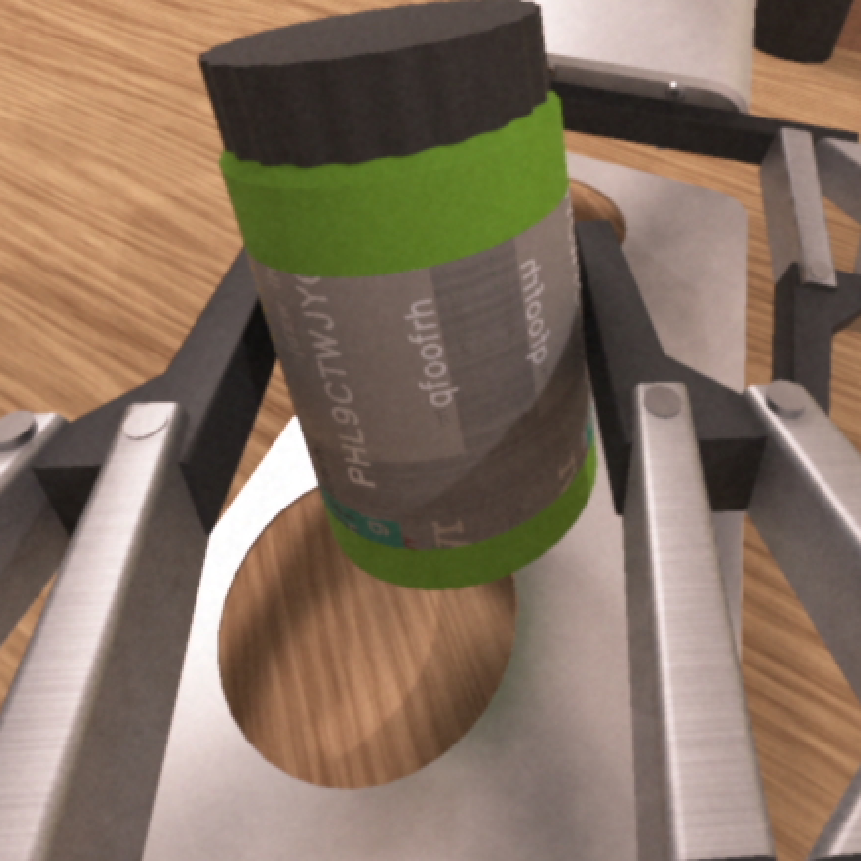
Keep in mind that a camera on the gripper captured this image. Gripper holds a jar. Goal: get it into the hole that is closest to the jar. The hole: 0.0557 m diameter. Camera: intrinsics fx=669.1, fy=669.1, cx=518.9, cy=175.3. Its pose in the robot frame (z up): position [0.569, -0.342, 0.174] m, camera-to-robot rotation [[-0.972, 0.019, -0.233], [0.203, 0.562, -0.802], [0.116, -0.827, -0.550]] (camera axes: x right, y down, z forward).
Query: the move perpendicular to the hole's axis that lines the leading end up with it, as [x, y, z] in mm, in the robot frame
[16.5, 6.7, 0.0]
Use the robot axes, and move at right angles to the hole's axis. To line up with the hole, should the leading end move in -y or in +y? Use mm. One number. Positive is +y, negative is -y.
+7
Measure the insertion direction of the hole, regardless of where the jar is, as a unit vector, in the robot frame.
[0.00, 0.00, -1.00]
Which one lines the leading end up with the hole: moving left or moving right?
Left
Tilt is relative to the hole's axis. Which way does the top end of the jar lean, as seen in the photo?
Left
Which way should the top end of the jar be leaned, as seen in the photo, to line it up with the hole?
Right
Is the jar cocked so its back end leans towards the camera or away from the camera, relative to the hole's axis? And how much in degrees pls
13° away
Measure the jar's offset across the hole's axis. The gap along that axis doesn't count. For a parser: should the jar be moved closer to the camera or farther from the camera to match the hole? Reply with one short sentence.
It should be moved closer to the camera.
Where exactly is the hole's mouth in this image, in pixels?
(374, 598)
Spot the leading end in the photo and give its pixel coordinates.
(464, 472)
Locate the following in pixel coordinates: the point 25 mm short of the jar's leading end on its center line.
(442, 359)
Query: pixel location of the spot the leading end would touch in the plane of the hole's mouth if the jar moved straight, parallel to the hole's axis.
(454, 550)
